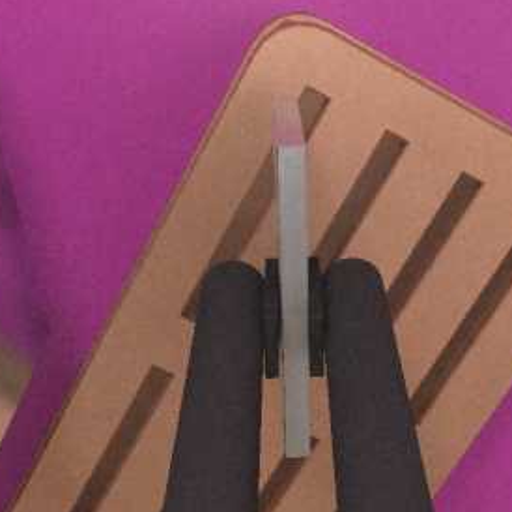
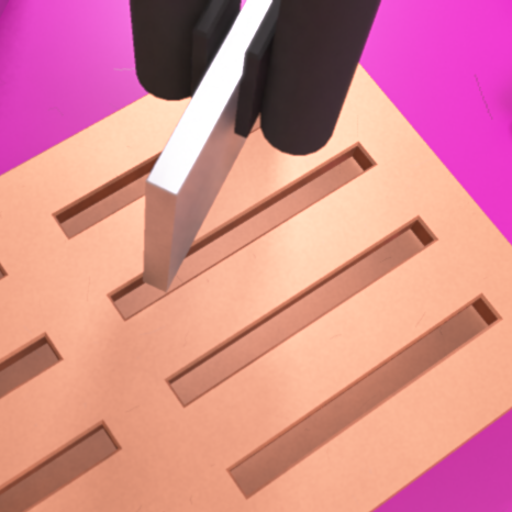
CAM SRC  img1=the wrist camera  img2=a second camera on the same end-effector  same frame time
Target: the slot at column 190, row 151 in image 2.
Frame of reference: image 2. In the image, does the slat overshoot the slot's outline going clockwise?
No.
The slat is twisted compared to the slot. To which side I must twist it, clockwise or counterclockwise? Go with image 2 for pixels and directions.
Clockwise
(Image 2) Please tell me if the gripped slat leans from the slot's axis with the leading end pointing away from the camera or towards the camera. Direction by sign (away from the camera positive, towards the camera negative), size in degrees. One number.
0
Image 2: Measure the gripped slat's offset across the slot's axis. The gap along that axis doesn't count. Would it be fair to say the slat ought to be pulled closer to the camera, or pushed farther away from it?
pushed
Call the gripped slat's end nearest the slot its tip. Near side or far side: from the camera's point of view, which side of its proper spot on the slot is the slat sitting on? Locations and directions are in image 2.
Near side
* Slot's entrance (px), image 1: (251, 213)
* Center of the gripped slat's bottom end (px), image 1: (287, 232)
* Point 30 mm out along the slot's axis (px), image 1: (251, 268)
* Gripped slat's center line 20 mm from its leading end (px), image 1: (290, 271)
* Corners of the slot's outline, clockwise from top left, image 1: (307, 88), (329, 100), (200, 327), (179, 317)
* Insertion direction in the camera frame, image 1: [-0.06, -0.36, 0.93]
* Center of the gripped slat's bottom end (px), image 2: (223, 157)
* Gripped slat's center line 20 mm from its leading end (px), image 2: (236, 95)
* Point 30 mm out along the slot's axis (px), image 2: (202, 56)
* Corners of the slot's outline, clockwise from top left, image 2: (54, 215), (301, 73), (316, 92), (69, 236)
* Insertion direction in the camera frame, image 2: [-0.06, 0.31, 0.95]
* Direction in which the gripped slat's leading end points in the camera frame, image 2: [-0.06, 0.31, 0.95]
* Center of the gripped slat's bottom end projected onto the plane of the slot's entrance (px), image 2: (219, 175)
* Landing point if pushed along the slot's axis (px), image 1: (286, 221)
